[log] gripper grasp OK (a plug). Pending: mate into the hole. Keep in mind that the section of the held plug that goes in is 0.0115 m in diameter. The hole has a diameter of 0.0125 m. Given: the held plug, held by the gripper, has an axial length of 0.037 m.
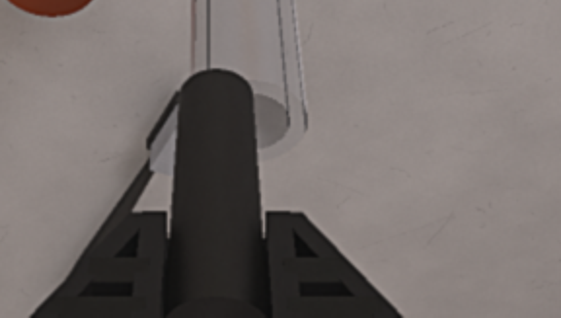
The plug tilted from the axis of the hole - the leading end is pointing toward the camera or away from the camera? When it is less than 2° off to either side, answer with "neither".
Away
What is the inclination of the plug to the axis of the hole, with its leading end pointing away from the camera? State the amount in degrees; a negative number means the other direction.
3
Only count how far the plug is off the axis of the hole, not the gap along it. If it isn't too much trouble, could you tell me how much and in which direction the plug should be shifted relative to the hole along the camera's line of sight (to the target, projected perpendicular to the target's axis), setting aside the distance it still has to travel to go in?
6 mm away from the camera
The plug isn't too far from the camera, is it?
No, it isn't.
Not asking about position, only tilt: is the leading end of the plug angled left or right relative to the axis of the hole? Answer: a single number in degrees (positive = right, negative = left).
0
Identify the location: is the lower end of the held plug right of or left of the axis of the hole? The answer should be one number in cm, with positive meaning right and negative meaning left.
-0.5
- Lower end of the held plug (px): (216,96)
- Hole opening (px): (248,122)
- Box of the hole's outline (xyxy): [206, 93, 289, 150]
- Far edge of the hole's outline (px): (248,150)
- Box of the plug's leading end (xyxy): [179, 68, 253, 123]
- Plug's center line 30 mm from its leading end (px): (216,279)
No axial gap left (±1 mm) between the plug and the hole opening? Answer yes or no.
Yes
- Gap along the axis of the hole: 0.0 cm
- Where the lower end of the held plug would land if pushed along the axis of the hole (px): (216,94)
